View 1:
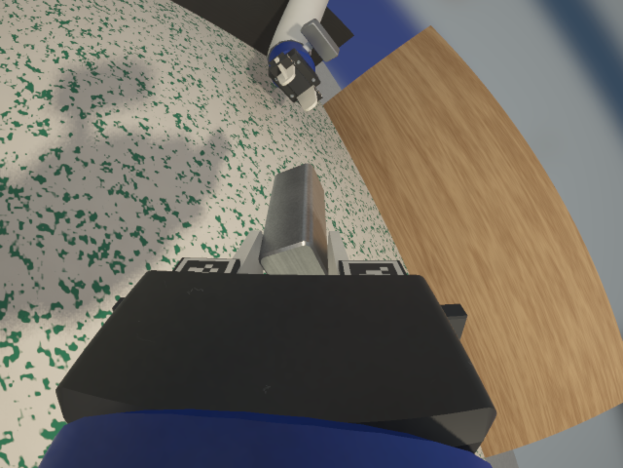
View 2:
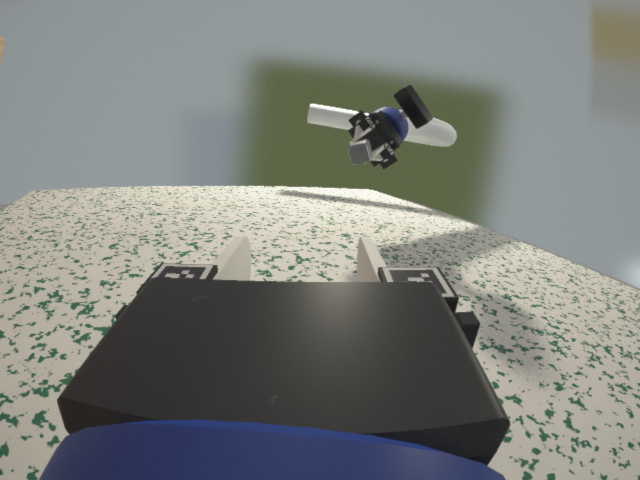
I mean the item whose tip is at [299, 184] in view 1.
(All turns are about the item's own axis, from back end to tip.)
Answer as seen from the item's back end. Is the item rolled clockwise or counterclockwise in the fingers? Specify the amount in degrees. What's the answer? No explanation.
counterclockwise, 22.7°

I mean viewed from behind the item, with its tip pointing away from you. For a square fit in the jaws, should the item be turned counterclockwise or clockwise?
clockwise
